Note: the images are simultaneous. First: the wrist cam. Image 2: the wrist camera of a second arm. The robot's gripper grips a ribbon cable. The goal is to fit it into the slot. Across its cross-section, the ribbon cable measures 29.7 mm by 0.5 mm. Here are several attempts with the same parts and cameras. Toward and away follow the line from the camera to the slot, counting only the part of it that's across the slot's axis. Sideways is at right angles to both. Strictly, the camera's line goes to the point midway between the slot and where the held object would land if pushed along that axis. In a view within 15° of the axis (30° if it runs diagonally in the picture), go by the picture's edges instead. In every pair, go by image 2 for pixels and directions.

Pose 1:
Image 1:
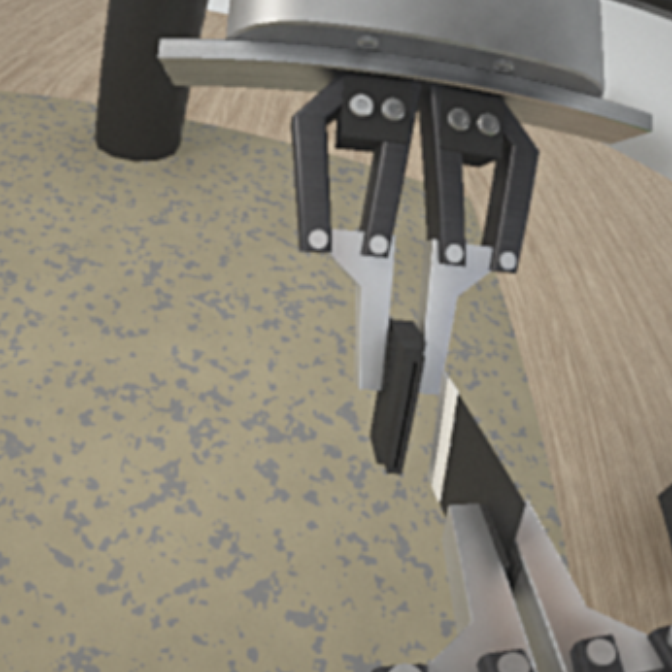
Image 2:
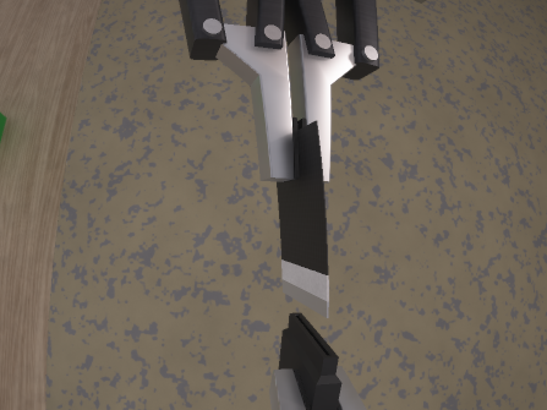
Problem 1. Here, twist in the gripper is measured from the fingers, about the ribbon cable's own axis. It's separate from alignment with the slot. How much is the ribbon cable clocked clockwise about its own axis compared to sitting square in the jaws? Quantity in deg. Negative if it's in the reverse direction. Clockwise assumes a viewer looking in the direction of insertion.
0

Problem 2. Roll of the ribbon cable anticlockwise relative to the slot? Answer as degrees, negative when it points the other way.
+6

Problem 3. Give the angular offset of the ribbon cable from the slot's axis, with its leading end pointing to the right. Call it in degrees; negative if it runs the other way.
+6

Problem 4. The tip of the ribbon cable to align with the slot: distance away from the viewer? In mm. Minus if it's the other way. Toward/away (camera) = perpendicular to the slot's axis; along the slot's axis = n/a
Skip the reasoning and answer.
+5.1
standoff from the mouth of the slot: 10.0 mm

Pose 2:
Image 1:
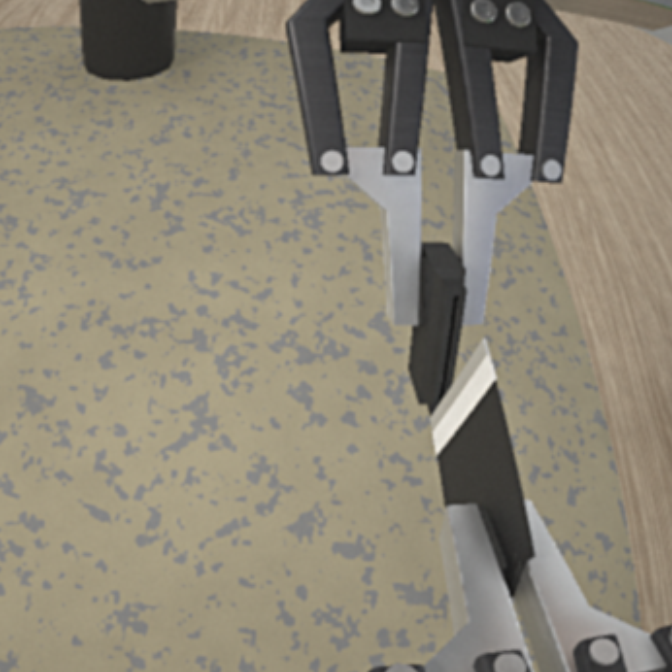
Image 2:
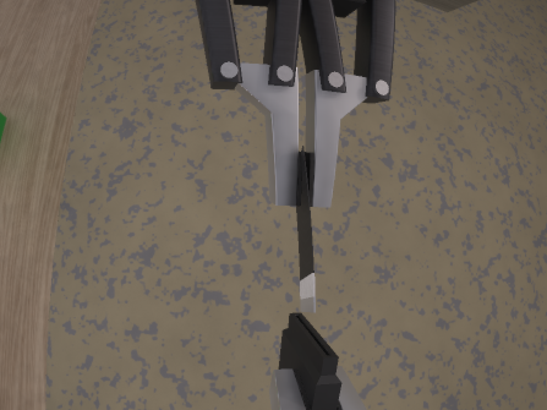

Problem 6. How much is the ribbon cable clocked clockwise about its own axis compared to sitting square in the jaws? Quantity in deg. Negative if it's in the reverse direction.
+11

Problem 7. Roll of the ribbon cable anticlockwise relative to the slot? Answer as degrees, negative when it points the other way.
-11

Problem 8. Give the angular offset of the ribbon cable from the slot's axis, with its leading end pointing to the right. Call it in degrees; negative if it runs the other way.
+7

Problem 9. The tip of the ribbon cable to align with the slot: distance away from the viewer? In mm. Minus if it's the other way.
-2.5
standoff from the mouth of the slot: 5.1 mm

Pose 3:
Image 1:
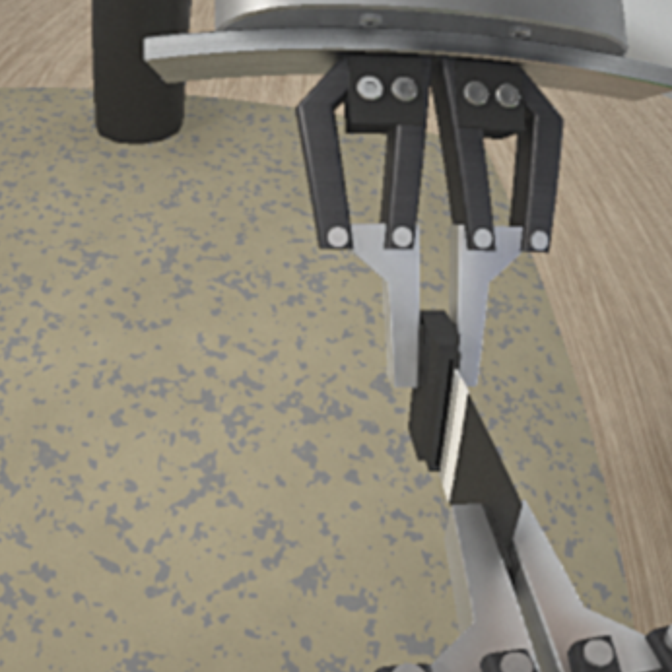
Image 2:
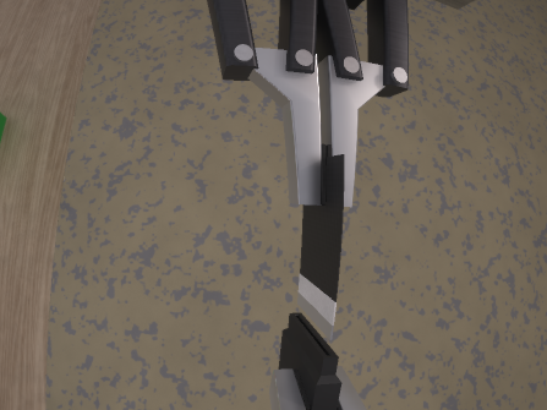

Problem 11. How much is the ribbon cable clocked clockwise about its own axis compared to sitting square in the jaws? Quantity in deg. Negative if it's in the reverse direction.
0

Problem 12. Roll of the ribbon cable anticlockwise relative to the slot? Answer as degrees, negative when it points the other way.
0

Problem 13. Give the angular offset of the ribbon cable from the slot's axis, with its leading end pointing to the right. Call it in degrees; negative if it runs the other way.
0

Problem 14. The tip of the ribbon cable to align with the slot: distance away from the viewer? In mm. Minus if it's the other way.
0.0
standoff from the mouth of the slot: 3.8 mm
